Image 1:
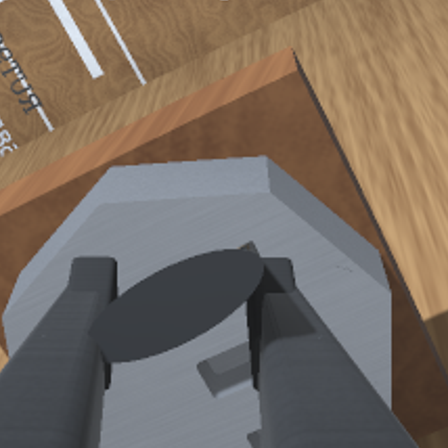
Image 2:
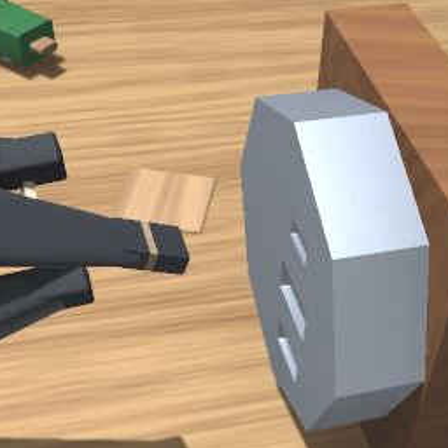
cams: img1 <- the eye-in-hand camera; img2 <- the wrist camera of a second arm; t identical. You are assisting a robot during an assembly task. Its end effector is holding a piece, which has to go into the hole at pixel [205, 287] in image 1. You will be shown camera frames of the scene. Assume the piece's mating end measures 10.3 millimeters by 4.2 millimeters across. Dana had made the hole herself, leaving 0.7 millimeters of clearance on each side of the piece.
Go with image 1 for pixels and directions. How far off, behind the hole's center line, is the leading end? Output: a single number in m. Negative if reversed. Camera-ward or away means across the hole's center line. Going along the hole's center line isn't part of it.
-0.0182
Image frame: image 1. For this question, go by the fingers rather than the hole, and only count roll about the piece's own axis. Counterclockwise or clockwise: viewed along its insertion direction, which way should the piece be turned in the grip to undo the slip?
It should be turned clockwise in the grip.
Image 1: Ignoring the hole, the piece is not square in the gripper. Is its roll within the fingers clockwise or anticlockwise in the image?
Anticlockwise
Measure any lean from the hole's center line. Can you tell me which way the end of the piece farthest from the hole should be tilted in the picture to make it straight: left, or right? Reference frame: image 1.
Right
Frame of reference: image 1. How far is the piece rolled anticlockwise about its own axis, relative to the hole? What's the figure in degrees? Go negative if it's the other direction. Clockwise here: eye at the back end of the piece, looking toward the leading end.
+3
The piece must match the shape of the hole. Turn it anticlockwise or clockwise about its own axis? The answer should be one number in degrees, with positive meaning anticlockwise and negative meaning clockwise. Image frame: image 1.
-3
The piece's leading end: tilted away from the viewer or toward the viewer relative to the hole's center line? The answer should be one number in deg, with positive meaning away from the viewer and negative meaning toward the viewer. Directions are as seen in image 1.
+18
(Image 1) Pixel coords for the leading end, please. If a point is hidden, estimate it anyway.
(231, 265)
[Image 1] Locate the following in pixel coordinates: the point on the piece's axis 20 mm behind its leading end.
(210, 280)
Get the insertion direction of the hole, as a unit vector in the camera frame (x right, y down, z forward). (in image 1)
[0.05, -0.46, 0.89]
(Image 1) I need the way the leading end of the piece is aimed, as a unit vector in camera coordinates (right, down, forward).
[0.22, -0.15, 0.96]
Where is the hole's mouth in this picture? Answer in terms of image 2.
(298, 240)
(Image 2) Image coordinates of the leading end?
(181, 250)
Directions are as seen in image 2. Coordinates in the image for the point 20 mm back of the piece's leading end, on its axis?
(80, 237)
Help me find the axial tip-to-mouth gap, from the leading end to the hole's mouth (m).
0.0291
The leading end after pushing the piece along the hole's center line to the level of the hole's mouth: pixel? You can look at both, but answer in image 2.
(321, 230)
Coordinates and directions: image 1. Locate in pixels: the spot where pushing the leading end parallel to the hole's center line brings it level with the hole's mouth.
(231, 201)
